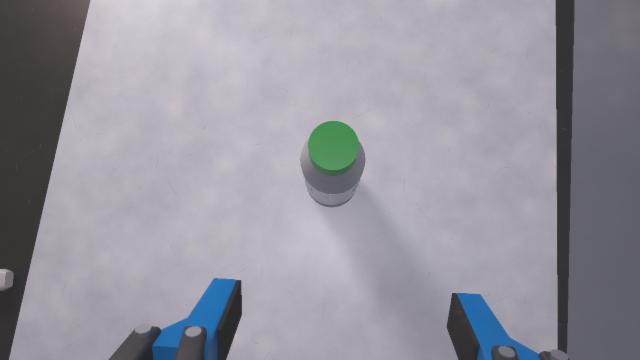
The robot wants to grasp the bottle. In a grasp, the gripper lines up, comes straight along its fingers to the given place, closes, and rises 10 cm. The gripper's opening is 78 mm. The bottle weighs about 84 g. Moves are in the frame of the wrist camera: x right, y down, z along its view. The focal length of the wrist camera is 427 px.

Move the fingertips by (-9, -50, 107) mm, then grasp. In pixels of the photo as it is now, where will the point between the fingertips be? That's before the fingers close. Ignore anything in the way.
(320, 175)

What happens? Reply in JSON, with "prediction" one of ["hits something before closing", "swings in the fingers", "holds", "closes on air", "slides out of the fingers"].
{"prediction": "holds"}

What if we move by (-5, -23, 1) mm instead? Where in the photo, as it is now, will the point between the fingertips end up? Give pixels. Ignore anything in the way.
(331, 241)
